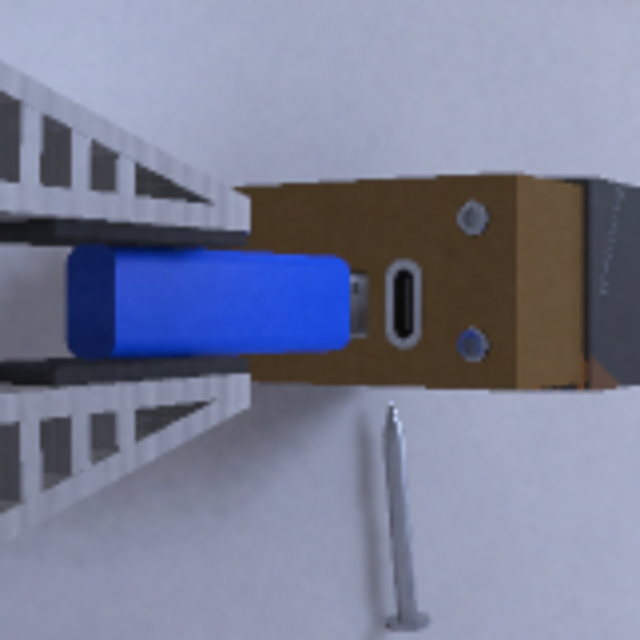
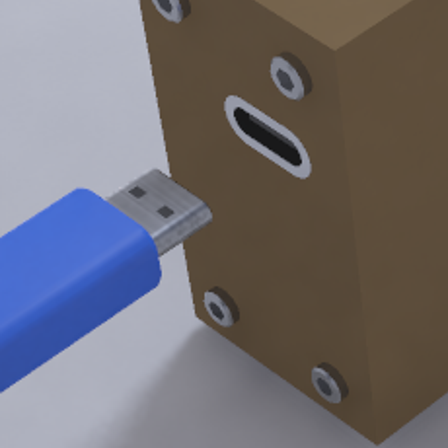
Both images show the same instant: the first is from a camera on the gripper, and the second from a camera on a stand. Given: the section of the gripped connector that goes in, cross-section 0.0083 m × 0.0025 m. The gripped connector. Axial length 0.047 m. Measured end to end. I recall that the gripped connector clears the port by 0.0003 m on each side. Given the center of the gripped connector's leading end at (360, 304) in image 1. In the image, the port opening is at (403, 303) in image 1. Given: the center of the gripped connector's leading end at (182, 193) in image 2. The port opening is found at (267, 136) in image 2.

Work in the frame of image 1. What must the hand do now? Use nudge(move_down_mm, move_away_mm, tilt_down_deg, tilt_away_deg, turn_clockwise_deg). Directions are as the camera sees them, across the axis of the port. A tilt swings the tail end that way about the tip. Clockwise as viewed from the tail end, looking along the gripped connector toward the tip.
nudge(0.0, 0.0, 0, 0, 0)
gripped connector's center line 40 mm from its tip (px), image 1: (138, 302)
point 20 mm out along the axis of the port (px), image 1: (314, 303)
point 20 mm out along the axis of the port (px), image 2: (96, 250)
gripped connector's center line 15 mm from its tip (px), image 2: (49, 282)
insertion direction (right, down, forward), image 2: [0.66, -0.58, 0.49]
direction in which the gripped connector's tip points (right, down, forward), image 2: [0.66, -0.58, 0.49]
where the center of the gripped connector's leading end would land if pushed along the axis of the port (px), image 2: (268, 136)
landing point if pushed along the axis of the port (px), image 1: (403, 304)
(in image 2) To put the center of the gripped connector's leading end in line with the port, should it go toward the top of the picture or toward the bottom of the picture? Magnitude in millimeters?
0 mm
